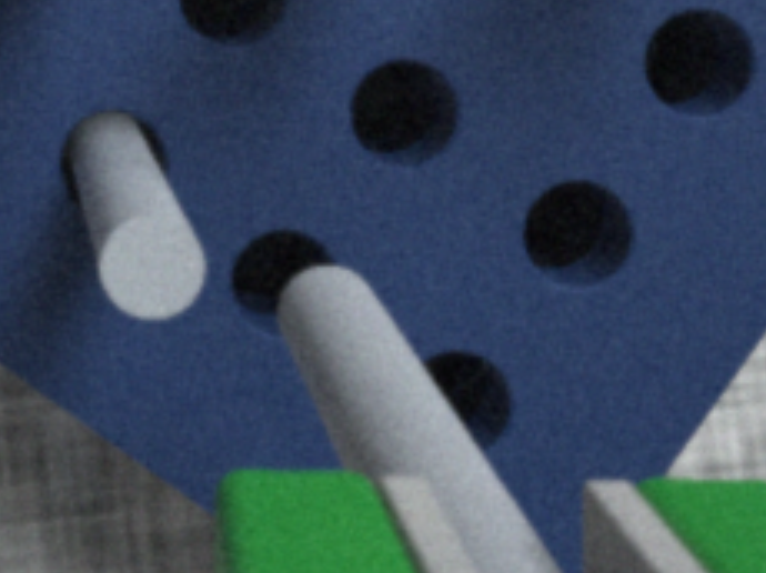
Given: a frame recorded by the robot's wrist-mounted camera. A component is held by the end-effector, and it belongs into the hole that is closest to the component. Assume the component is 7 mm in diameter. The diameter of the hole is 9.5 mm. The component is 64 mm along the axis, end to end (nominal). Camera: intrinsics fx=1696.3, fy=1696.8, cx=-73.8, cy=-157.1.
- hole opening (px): [284, 285]
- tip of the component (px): [327, 314]
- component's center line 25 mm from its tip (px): [407, 455]
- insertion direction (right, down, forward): [0.04, 0.01, 1.00]
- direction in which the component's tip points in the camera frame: [0.06, -0.04, 1.00]
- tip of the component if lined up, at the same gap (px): [362, 399]
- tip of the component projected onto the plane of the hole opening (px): [257, 218]

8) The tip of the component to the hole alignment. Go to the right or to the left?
right

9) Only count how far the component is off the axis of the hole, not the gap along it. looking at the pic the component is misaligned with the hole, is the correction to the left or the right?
to the right

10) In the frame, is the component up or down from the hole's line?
It's up from the line in the frame.

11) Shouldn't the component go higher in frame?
No

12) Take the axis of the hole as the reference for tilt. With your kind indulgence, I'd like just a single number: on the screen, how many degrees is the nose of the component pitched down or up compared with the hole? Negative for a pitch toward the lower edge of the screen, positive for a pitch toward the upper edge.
+3°

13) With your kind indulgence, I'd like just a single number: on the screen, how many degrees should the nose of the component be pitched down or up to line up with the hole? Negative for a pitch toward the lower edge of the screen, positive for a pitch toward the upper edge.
-3°
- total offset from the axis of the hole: 6.4 mm
